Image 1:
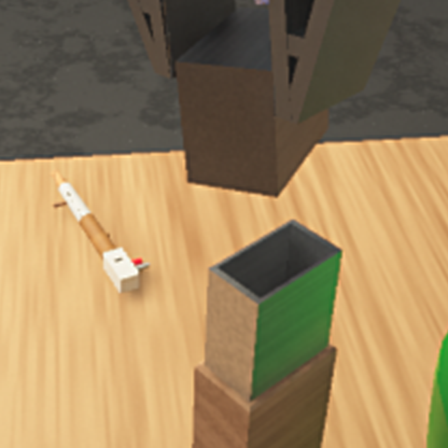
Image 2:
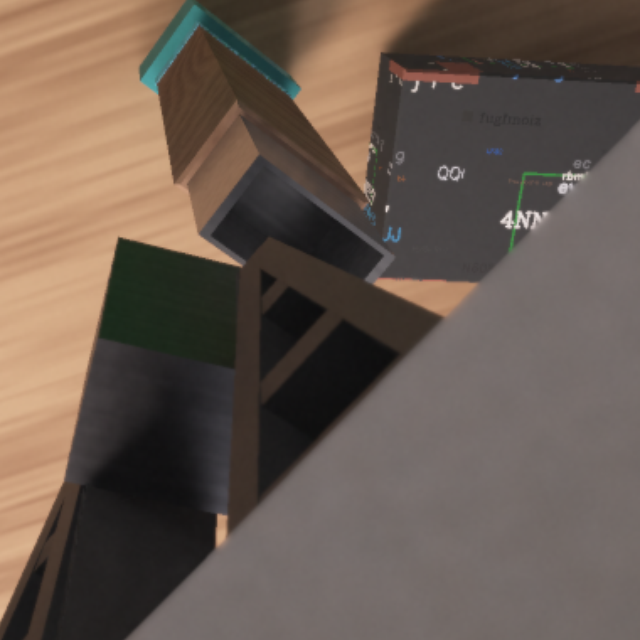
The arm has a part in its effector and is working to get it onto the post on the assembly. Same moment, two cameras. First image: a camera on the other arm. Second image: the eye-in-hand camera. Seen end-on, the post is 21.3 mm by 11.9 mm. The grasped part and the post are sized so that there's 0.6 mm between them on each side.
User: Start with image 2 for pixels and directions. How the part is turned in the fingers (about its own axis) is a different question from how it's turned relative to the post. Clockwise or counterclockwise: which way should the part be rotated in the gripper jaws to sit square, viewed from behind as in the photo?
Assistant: Clockwise
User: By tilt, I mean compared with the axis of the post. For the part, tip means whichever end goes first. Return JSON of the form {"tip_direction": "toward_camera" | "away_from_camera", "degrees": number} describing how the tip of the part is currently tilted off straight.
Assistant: {"tip_direction": "toward_camera", "degrees": 5}
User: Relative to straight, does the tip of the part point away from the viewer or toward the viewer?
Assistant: toward
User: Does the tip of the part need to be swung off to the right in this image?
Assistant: No.
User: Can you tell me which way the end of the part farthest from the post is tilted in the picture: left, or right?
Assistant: Left
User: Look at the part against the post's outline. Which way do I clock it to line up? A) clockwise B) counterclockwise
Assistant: A
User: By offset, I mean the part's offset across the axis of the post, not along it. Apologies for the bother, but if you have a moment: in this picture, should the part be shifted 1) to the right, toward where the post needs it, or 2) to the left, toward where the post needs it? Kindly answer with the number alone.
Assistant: 1
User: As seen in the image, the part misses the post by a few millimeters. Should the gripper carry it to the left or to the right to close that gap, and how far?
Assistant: To the right, 12 mm
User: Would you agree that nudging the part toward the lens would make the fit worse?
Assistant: No
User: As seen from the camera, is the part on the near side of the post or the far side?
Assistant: far
